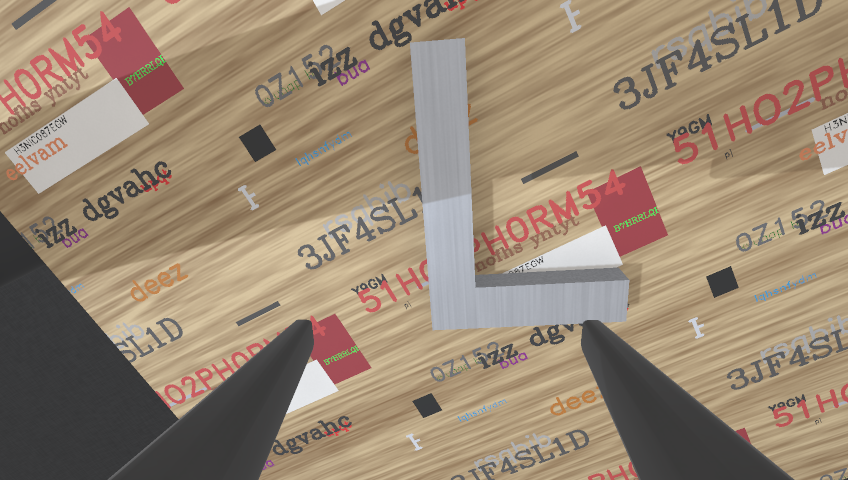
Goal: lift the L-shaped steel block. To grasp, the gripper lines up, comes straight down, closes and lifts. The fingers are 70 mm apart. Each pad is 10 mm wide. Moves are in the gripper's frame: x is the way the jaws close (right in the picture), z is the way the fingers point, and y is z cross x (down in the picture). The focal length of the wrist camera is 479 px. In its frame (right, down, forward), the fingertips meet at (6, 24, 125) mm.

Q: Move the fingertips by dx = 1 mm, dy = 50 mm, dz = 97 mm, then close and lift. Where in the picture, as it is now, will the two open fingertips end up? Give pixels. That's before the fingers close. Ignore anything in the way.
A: (375, 318) and (519, 318)

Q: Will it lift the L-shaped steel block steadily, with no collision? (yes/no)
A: no
